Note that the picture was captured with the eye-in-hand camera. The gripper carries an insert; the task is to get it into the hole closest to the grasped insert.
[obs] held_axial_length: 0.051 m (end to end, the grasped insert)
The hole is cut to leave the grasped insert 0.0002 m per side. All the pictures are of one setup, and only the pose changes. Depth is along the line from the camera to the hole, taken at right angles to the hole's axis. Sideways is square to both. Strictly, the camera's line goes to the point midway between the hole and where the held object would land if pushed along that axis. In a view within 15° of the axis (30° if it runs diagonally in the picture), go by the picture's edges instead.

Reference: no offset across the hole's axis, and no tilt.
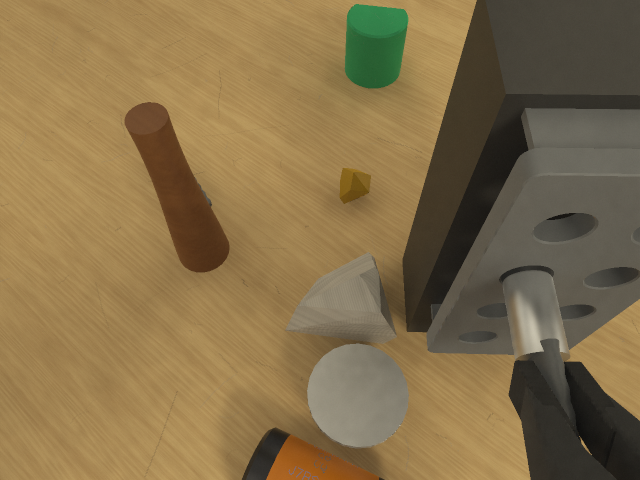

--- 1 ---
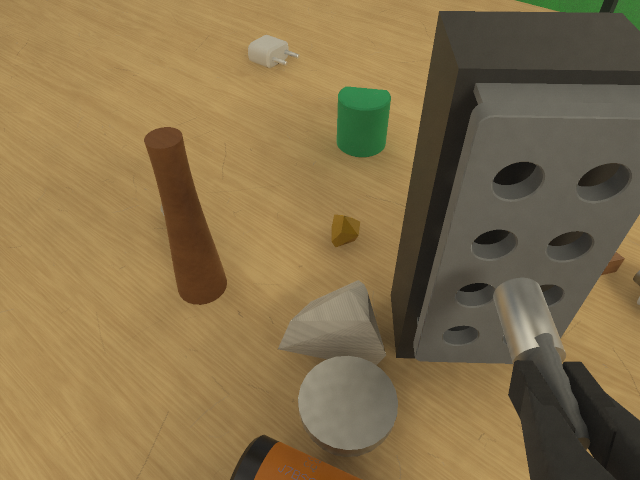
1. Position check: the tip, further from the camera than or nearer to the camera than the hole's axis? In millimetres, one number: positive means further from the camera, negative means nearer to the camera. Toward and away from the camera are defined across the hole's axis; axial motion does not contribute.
1.2

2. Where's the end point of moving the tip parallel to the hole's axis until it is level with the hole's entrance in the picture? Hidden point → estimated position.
[501, 246]

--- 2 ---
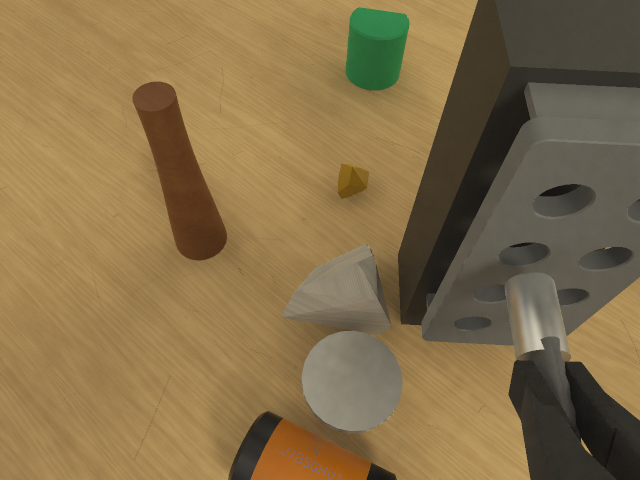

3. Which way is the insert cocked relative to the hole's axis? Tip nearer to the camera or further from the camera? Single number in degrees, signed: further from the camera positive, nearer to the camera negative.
3

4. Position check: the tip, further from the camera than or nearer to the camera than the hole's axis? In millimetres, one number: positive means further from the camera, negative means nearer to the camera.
2.7

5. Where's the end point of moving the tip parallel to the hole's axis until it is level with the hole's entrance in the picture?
[524, 259]

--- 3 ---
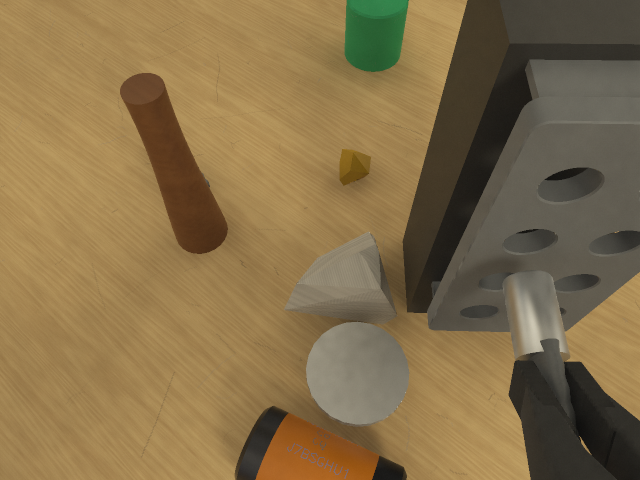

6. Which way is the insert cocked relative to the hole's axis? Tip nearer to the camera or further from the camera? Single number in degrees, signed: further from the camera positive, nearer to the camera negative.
0

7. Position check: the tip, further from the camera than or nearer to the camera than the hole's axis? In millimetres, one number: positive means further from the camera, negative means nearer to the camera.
7.8

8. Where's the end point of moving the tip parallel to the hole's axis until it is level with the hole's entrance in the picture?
[521, 255]

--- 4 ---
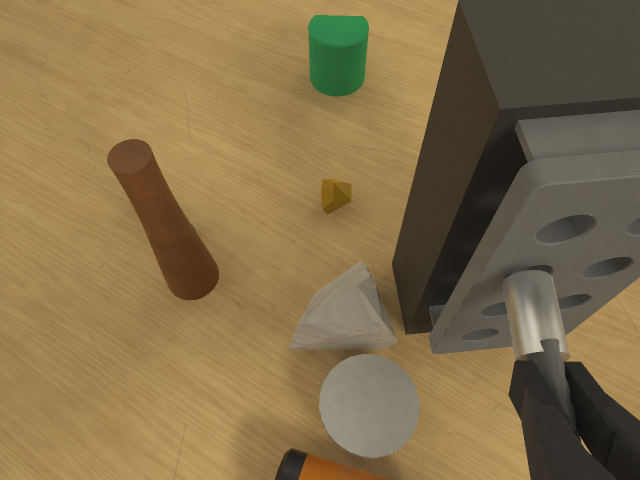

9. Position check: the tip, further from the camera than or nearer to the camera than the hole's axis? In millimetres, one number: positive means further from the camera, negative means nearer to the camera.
-5.8

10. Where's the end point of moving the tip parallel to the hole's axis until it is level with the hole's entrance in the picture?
[523, 270]

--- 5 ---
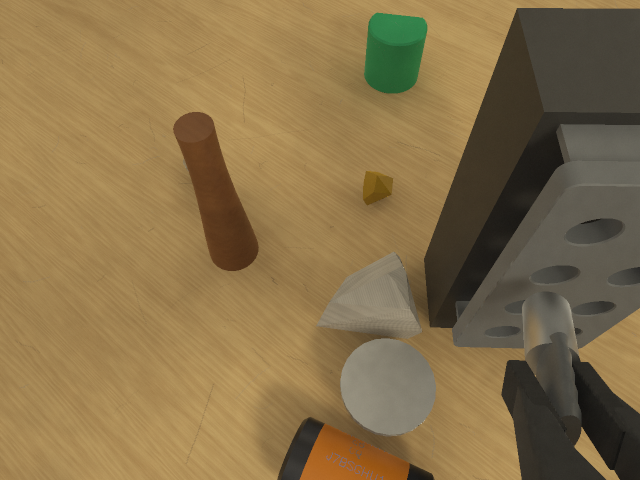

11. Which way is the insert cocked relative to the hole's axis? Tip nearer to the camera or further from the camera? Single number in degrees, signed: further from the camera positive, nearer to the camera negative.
31

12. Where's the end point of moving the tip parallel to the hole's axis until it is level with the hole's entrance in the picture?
[539, 276]

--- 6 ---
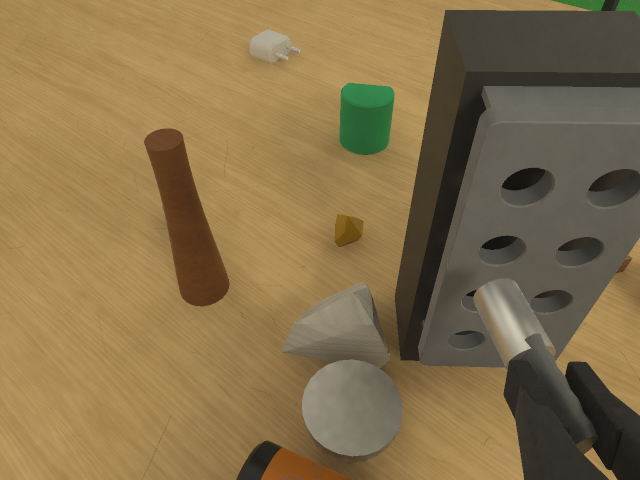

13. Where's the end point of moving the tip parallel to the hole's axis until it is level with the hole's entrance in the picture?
[484, 253]

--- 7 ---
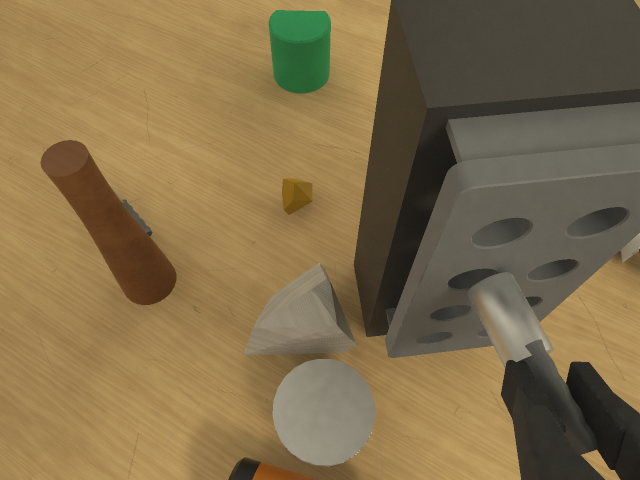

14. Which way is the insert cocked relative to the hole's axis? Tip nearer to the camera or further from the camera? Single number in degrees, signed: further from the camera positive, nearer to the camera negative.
-5

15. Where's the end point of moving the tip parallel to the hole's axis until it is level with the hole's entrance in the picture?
[486, 276]
